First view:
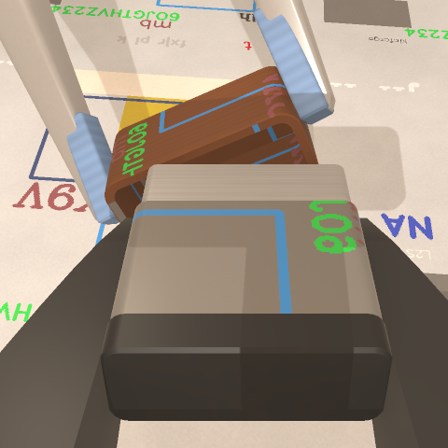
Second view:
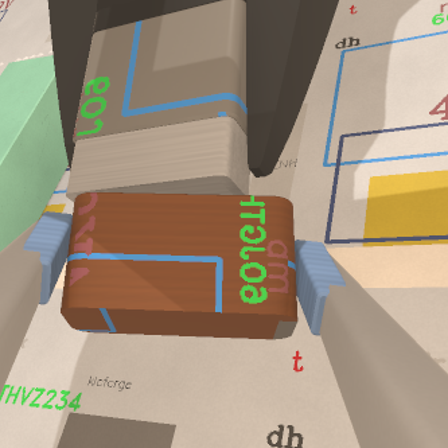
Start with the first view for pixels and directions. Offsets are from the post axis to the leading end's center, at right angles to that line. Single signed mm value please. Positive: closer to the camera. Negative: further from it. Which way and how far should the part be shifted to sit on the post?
0.7

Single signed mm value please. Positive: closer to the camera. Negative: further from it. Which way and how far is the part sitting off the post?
-0.7

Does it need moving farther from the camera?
No.

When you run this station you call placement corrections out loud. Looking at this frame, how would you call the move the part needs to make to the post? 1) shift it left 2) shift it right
2

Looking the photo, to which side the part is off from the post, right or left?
Left

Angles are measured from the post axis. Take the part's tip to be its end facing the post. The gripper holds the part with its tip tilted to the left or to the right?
The tip is tilted to the right.
